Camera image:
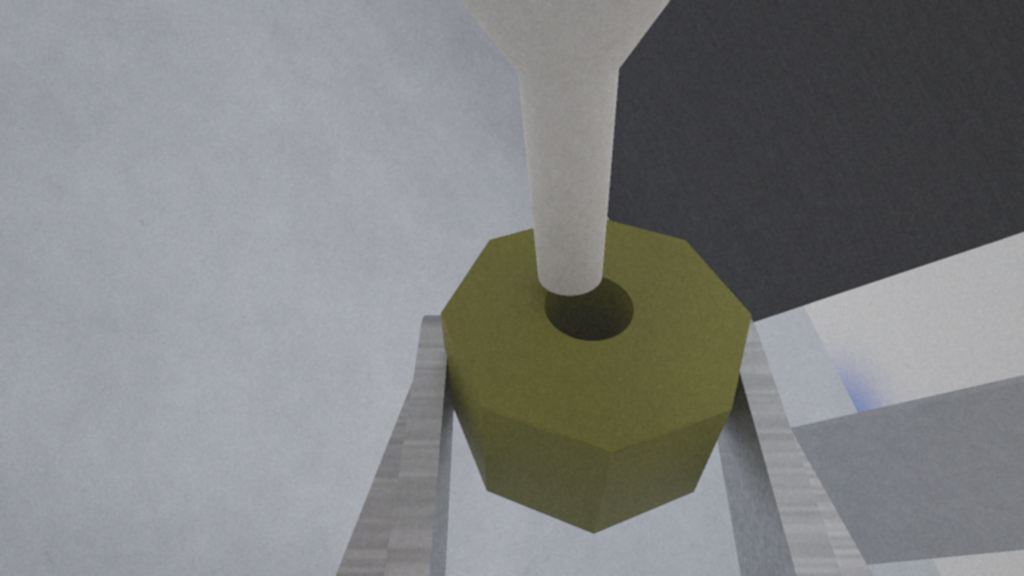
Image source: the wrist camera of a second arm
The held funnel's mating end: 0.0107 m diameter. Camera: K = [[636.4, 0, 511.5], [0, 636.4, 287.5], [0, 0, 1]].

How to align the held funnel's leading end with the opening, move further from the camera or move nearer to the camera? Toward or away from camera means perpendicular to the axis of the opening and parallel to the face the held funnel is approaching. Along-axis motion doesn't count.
Nearer

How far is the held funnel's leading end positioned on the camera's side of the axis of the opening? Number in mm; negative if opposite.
-3.4

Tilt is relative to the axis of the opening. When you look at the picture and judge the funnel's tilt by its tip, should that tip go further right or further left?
The tip should go further left.

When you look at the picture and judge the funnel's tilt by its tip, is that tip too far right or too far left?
The tip is too far right.

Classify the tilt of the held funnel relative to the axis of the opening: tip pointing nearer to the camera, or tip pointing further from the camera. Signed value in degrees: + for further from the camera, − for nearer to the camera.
-6

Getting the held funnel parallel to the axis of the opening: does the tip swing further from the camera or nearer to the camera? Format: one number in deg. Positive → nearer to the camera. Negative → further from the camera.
-6

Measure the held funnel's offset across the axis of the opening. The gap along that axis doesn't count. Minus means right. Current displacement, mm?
3.0 mm

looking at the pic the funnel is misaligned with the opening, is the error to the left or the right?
to the left
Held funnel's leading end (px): [570, 274]
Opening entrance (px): [588, 306]
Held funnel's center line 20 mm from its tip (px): [568, 138]
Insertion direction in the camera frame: [0.00, 0.69, 0.72]
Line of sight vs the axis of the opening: 42 degrees
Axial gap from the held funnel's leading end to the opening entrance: 2.0 mm
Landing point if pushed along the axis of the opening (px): [569, 285]
